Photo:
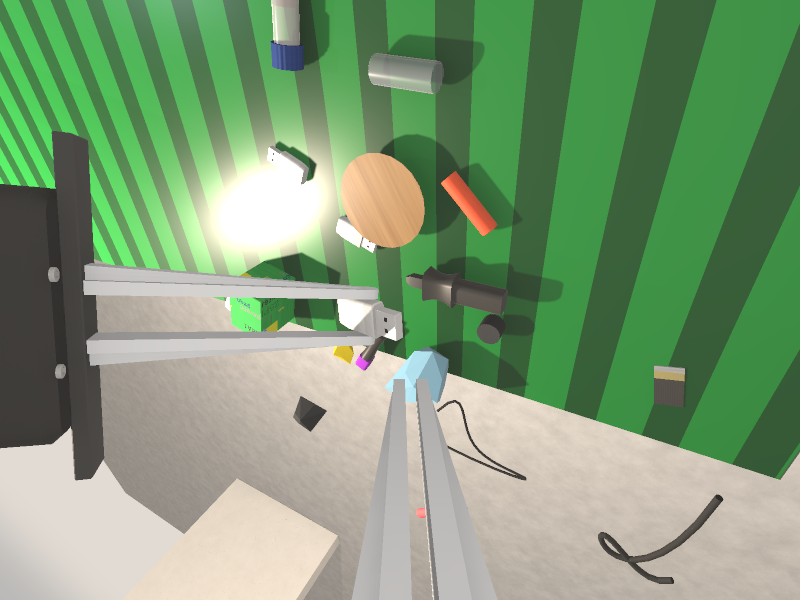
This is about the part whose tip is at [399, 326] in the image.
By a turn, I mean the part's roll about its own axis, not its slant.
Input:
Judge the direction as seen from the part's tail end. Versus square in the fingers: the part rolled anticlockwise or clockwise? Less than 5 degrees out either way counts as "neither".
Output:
clockwise
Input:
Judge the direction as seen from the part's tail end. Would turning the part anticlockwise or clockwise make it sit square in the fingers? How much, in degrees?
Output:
13 degrees anticlockwise
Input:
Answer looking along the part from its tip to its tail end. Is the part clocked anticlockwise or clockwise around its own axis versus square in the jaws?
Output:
anticlockwise
